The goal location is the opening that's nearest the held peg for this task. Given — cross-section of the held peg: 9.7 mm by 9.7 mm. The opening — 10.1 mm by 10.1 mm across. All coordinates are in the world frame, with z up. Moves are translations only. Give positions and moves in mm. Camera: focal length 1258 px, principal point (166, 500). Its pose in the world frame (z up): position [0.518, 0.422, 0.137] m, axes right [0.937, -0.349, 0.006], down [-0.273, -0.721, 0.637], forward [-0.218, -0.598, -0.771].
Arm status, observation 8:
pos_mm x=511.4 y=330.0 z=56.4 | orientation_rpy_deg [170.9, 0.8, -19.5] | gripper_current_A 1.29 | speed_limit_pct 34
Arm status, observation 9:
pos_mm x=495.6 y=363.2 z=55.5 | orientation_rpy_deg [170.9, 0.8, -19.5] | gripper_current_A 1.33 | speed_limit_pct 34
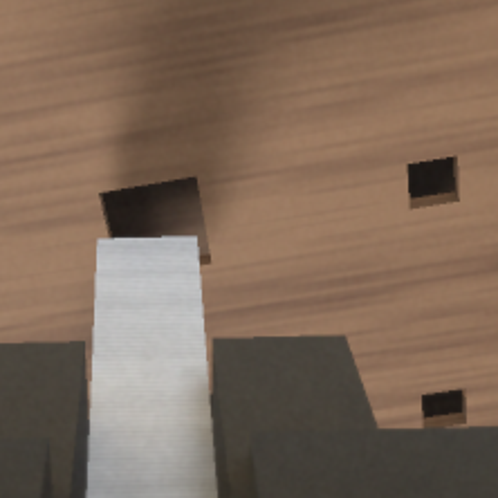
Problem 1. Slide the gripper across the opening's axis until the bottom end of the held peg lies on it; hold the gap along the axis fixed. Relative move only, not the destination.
x=1.4 y=1.6 z=0.0
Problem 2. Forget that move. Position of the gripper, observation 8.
x=511.4 y=330.0 z=56.4
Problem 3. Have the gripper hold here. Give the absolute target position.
x=495.6 y=363.2 z=55.5
